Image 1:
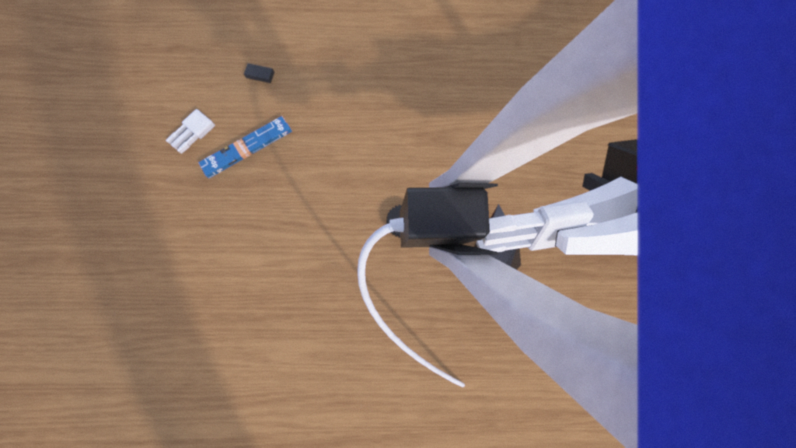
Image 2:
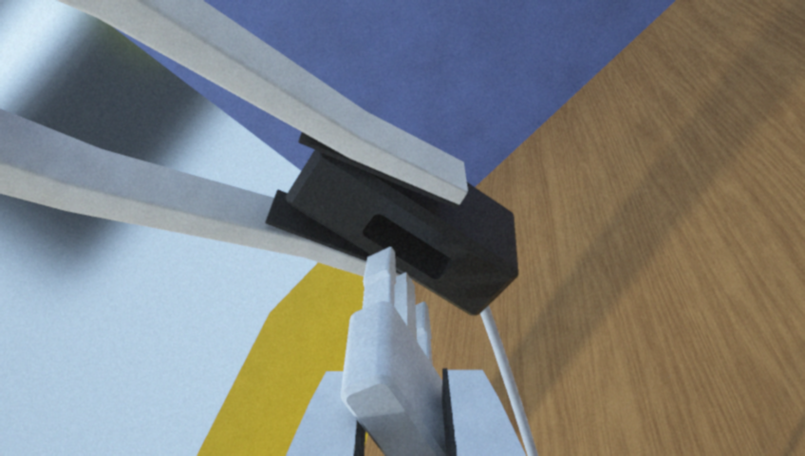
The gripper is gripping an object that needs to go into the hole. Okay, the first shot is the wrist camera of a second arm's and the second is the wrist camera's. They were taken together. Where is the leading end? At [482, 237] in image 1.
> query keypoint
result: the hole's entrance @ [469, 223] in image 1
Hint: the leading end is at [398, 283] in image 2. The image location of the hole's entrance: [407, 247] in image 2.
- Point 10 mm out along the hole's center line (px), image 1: [491, 223]
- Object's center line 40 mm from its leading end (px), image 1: [563, 225]
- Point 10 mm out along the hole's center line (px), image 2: [403, 271]
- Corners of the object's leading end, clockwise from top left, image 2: [366, 257], [391, 246], [428, 307], [405, 317]
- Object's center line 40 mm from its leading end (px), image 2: [398, 404]
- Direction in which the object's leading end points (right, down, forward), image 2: [0.00, -0.46, 0.89]
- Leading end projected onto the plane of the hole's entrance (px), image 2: [401, 268]
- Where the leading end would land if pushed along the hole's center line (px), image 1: [469, 237]
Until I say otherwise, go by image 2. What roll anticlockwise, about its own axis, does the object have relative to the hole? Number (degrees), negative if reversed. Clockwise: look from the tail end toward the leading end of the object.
-28
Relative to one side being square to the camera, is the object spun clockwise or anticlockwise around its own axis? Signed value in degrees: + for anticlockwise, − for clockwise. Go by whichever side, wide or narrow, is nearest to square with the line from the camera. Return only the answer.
+28
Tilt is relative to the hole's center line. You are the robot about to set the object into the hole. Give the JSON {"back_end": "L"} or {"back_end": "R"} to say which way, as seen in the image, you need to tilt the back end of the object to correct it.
{"back_end": "L"}
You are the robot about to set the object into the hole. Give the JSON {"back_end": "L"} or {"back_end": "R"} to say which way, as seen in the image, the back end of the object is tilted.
{"back_end": "R"}
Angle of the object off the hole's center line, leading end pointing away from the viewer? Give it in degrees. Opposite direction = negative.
+5
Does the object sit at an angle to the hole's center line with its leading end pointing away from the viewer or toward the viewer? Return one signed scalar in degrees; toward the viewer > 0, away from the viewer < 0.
-5
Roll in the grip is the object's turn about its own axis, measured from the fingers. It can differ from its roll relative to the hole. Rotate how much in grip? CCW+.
-27°
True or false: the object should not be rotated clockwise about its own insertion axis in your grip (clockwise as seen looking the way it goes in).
False
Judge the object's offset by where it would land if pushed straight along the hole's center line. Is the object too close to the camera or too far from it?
Too far
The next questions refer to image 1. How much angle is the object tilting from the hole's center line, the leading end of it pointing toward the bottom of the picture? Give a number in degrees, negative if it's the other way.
+7
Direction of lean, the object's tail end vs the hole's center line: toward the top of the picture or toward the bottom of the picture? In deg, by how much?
Up, 7 degrees
